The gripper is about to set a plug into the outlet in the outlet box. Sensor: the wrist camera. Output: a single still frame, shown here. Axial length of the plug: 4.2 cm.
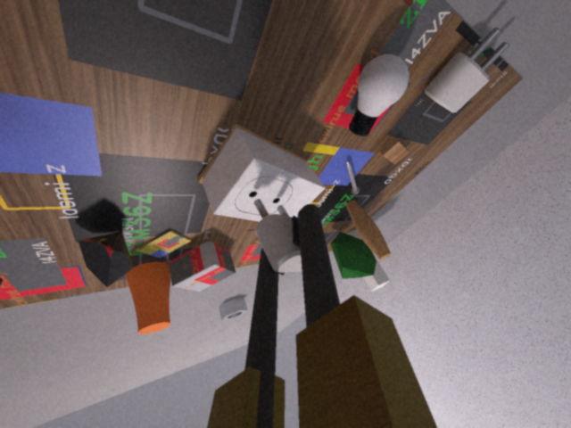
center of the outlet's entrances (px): (265, 197)
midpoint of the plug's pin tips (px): (268, 204)
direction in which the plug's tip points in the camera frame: [-0.45, -0.72, 0.53]
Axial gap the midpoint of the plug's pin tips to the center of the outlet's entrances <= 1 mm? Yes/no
no
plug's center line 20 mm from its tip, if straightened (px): (282, 230)
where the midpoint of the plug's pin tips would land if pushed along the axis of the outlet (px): (265, 198)
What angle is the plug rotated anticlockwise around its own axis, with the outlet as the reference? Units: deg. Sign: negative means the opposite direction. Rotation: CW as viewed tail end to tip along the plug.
-1
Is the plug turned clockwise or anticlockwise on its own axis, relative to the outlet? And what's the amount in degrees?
1° clockwise
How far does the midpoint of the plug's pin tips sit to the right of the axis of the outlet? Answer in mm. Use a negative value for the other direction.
0.1
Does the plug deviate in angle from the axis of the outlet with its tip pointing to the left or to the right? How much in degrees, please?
2° left
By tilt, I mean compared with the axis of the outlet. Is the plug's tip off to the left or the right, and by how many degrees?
The left, 2°
